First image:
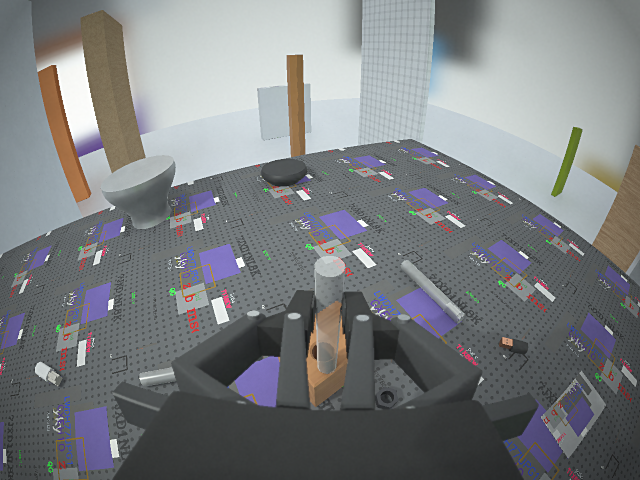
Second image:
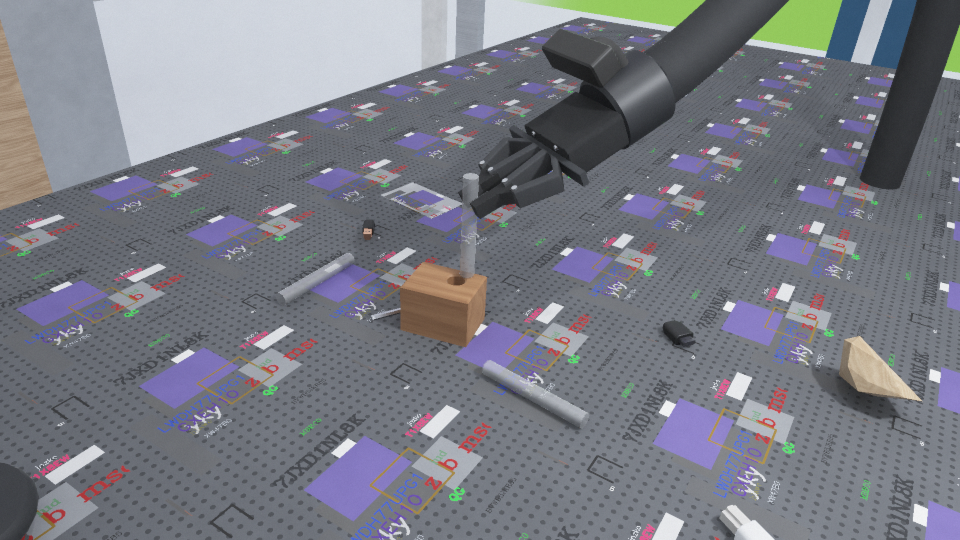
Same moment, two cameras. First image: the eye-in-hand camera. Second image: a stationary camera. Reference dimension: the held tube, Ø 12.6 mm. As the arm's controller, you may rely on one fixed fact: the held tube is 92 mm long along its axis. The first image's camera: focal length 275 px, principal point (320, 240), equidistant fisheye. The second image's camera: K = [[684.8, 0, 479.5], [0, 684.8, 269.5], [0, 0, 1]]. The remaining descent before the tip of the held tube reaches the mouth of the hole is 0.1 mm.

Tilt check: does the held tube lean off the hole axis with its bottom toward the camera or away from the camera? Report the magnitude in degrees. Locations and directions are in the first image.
0°

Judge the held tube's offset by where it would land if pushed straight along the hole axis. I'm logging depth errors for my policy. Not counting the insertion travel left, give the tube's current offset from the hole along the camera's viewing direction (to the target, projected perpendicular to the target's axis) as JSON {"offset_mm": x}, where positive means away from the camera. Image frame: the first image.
{"offset_mm": -11.9}

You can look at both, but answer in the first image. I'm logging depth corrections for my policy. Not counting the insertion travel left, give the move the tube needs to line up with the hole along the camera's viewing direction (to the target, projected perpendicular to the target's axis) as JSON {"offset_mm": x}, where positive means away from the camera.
{"offset_mm": 11.9}

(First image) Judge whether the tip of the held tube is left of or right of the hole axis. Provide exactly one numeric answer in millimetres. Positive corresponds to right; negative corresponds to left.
2.6

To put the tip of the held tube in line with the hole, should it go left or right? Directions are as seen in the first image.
Left
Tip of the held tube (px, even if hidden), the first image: (326, 366)
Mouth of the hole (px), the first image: (323, 350)
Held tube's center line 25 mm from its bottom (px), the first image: (327, 348)
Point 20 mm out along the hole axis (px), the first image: (323, 335)
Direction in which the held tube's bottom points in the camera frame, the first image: [0.01, 0.79, 0.62]
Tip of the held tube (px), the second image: (466, 275)
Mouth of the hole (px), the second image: (455, 279)
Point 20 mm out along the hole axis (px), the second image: (456, 259)
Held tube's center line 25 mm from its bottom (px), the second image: (467, 249)
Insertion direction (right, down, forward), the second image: [-0.05, 0.85, 0.52]
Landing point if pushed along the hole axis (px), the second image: (466, 275)
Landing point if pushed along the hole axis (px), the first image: (326, 366)

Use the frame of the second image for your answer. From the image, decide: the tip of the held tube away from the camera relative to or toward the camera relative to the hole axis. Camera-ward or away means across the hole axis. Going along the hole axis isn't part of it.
Away

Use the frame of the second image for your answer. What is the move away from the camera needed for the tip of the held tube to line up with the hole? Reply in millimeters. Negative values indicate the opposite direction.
-7.9

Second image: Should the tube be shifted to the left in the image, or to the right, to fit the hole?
It should be shifted to the left.

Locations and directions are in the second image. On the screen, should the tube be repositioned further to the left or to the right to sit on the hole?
It should be repositioned further to the left.
